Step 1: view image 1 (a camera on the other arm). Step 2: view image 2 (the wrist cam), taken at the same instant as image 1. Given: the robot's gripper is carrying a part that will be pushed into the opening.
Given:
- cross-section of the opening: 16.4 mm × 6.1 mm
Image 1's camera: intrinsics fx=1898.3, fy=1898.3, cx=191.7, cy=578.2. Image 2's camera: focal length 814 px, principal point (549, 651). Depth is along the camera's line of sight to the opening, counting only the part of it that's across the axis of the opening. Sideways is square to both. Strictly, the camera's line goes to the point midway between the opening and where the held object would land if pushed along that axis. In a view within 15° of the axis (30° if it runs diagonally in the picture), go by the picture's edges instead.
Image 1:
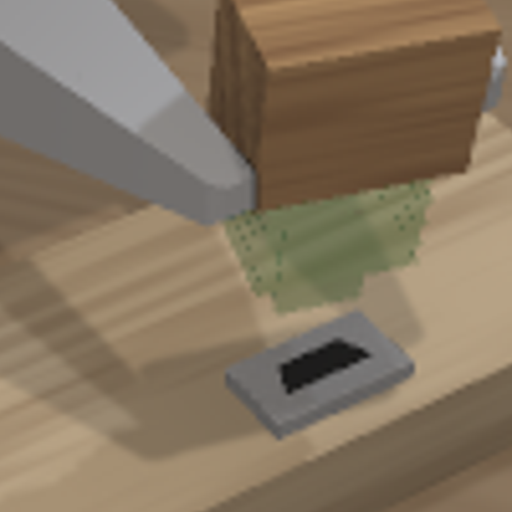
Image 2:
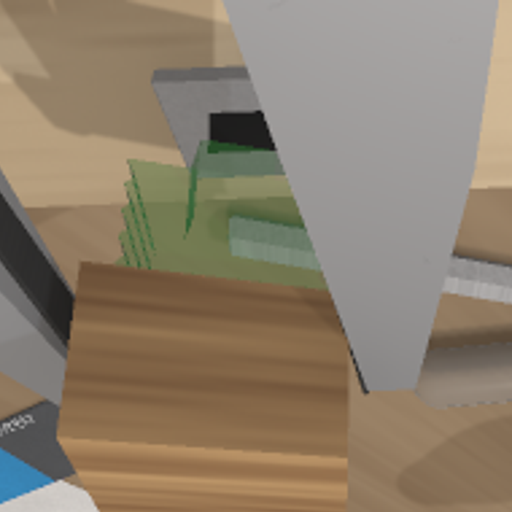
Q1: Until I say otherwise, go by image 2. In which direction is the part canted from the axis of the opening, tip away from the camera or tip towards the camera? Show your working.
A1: If it were straight, the part would be seen about 36° from end-on
It's seen about 43° from end-on
Its back end leans 43 - 36 = 7° away from the camera, so its tip points towards the camera
Answer: Towards
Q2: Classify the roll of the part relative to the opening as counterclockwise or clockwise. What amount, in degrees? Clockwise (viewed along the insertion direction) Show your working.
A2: Across its tip, its midline runs from (193, 150) to (285, 164)
Matched to the opening, that would run from (196, 159) to (284, 155)
So it's rolled about 14° clockwise
Answer: 14° clockwise
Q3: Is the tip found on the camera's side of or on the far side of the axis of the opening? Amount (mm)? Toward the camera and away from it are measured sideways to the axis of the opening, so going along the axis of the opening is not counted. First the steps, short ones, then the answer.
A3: Image 2: tip at (240, 157), opening at (253, 131)
Image 1: tip at (311, 296), opening at (319, 363)
Let g be the gap along the axis, d the offset away from image 2's camera, and s the offset to the right in image 2
s ≈ -1.2 mm
In image 2 it looks 3.8 mm out along the axis: 0.57 g + 0.82 d + 0.01 s = 3.8
In image 1 it looks 9.8 mm out along the axis: 0.74 g - 0.67 d + 0.12 s = 9.8
Solving: g = 10.8 mm, d = -2.9 mm
Answer: 2.9 mm to the camera's side
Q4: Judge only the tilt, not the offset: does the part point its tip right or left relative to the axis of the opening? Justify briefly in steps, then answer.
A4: Tip at (240, 157)
50 mm back along its center line: (220, 461)
If it were straight, that would be at (196, 429)
The difference has a component of 29.6 px right
At about 8.94 px/mm, that's 29.6 / 8.94 = 3.3 mm
Its back end leans asin(3.3 / 50) = 4° that way, so its tip points left
Answer: Left
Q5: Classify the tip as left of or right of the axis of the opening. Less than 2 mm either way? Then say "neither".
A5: neither
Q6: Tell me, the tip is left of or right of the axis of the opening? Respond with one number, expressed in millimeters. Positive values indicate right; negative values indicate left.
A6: -1.2
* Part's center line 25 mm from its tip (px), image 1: (331, 172)
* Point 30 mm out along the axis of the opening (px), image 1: (327, 205)
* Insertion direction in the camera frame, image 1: [0.01, 0.65, 0.76]
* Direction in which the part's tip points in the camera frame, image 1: [-0.06, 0.57, 0.82]
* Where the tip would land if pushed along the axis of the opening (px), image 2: (248, 111)
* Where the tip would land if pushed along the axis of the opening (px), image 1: (309, 351)
